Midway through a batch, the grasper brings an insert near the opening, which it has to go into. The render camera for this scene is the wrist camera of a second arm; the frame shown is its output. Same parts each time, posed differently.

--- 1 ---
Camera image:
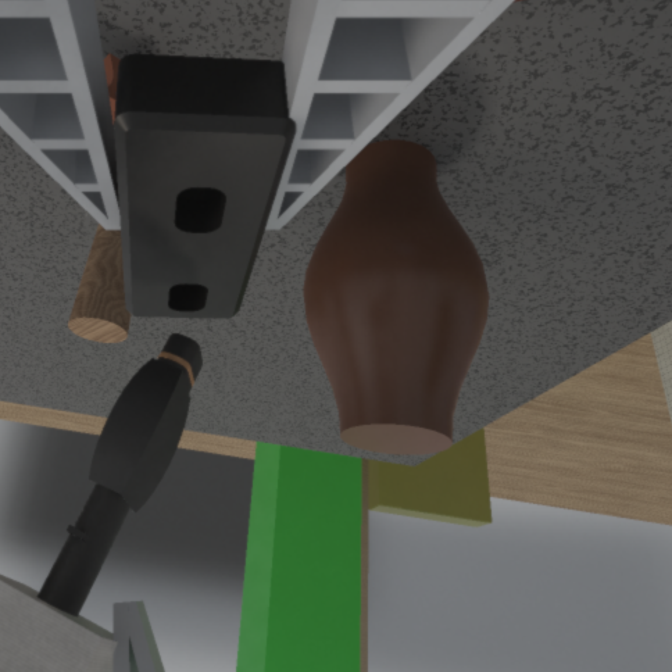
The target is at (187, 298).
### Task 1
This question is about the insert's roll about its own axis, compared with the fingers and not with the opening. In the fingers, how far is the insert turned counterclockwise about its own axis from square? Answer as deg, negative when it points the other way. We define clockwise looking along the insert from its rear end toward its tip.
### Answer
-2
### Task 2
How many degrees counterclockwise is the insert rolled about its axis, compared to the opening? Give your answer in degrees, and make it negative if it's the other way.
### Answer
+10
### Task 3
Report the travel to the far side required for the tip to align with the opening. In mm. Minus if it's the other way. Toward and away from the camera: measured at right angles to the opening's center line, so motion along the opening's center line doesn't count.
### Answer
+5.1
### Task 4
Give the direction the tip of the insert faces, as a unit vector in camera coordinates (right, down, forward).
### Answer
[0.42, -0.78, 0.47]
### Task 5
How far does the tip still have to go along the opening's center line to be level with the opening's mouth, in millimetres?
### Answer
16.4 mm

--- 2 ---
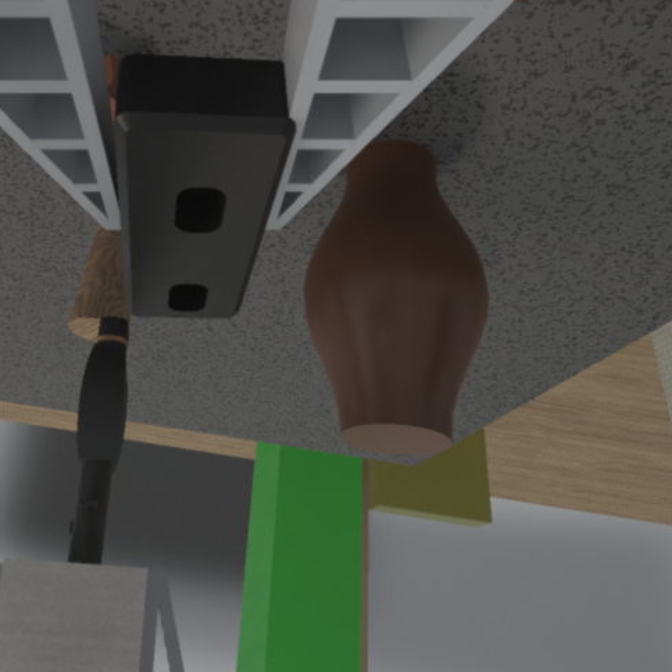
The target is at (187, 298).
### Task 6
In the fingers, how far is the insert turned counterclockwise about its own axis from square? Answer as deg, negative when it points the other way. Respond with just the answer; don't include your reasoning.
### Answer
0
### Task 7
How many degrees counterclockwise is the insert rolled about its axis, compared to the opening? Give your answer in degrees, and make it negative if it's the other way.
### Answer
0
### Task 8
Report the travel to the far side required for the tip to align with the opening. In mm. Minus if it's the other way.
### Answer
-15.9
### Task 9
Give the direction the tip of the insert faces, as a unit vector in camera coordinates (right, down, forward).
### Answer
[0.06, -0.87, 0.48]
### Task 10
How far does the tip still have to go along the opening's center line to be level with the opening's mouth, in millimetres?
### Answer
2.3 mm

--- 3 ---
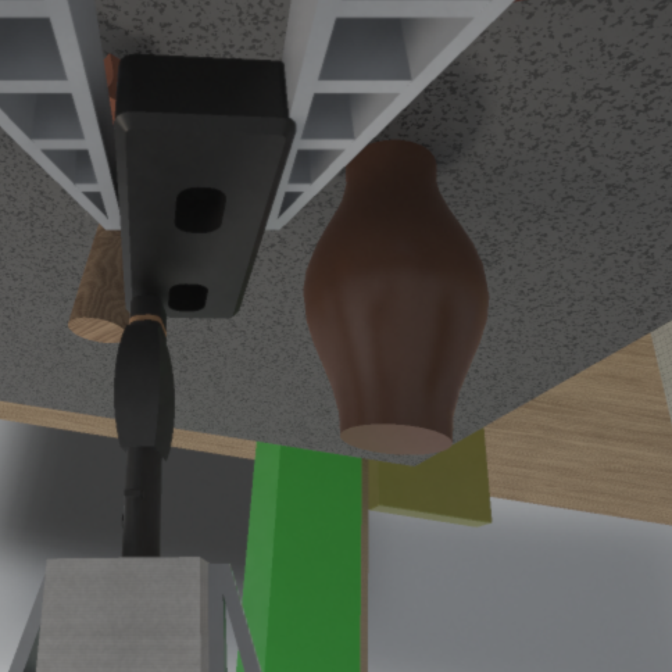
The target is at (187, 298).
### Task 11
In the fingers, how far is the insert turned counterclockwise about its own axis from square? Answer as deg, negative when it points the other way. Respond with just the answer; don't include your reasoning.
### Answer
+1
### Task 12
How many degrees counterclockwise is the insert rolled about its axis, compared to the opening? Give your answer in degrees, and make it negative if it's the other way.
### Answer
+10
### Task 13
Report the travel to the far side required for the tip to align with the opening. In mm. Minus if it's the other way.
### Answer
-1.7
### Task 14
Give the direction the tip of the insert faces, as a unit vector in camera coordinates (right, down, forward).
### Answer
[0.00, -0.88, 0.48]
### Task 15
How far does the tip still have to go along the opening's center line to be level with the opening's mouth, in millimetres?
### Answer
2.0 mm

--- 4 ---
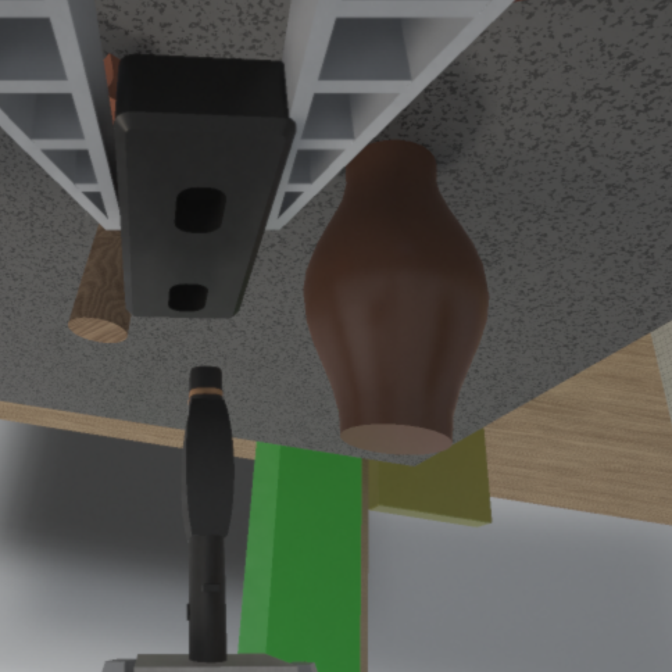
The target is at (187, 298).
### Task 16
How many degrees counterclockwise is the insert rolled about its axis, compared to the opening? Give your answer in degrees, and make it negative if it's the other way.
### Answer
0
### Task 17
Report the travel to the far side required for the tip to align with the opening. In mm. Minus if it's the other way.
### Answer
-3.9
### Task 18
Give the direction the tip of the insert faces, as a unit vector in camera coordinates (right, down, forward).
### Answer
[0.00, -0.88, 0.48]
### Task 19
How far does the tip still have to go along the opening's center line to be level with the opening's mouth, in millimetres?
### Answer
20.4 mm

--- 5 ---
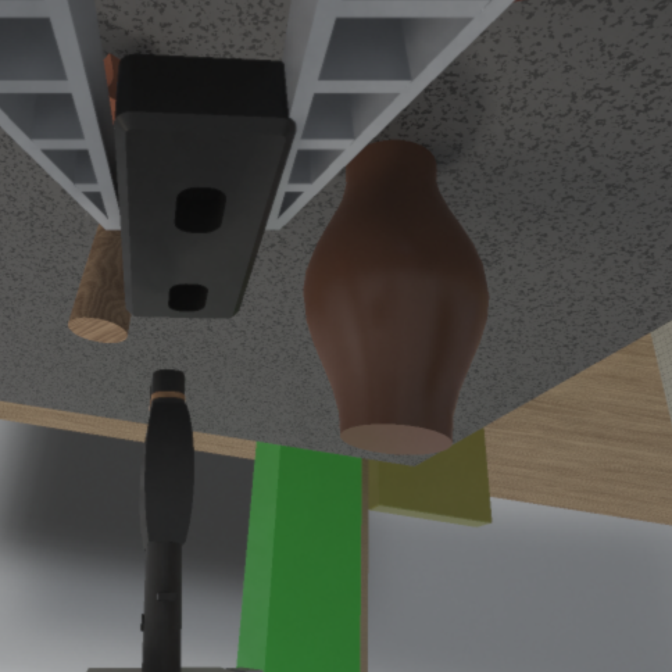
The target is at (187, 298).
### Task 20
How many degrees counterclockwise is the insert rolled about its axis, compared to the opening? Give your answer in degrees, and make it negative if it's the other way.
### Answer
-3
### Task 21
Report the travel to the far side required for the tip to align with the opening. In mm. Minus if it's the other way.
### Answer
-1.4
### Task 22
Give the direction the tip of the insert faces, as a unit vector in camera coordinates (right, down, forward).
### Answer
[0.00, -0.86, 0.50]
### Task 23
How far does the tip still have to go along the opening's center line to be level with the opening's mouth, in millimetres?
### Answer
22.3 mm

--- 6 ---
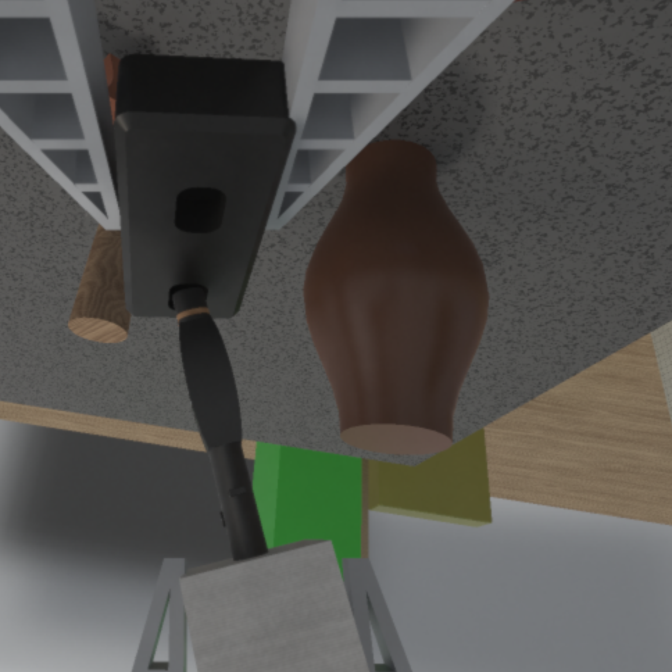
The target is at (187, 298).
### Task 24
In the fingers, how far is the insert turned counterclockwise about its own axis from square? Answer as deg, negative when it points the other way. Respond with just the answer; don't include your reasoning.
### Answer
-1
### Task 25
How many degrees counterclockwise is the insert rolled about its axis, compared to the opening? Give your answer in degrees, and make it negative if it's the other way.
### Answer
+7
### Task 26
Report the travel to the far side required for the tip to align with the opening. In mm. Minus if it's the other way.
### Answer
+4.9
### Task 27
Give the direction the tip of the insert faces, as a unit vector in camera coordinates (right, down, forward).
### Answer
[-0.22, -0.89, 0.40]
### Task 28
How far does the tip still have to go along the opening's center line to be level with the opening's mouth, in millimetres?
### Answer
2.4 mm

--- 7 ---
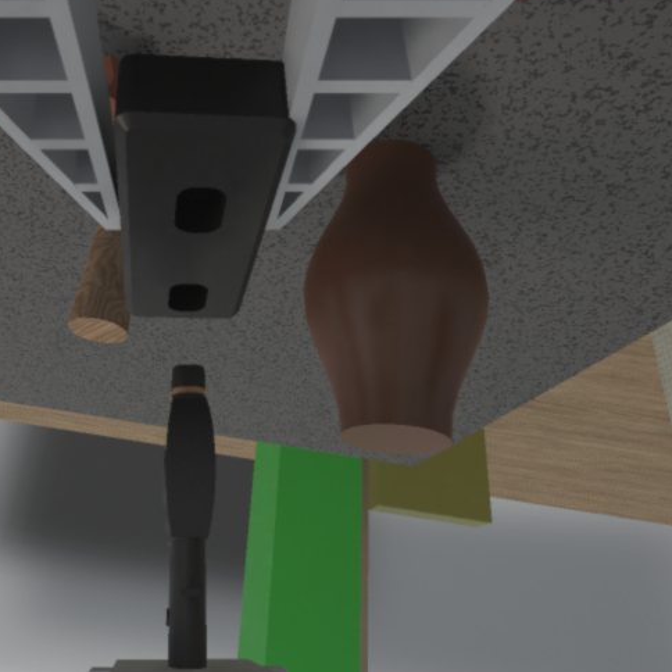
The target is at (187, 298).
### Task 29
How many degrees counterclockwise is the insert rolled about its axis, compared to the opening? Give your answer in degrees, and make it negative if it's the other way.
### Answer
0
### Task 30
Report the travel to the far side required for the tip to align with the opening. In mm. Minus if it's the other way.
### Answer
0.0
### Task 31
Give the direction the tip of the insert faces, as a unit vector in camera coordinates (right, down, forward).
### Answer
[0.00, -0.88, 0.48]
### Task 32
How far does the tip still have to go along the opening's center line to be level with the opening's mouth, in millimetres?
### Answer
21.2 mm

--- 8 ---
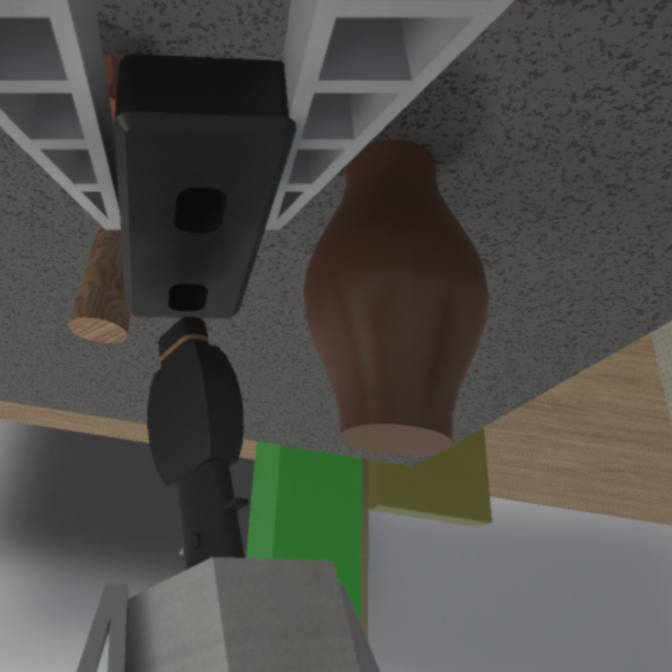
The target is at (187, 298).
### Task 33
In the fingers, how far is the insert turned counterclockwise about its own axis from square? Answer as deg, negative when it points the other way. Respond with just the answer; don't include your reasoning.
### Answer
-31
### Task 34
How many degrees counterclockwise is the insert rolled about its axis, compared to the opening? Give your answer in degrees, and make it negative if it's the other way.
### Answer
-31
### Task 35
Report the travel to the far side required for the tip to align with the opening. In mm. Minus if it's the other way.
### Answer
-4.3
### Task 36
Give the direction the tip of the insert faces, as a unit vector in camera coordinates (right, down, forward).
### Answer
[-0.13, -0.78, 0.61]
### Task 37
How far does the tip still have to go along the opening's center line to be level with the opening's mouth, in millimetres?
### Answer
7.9 mm
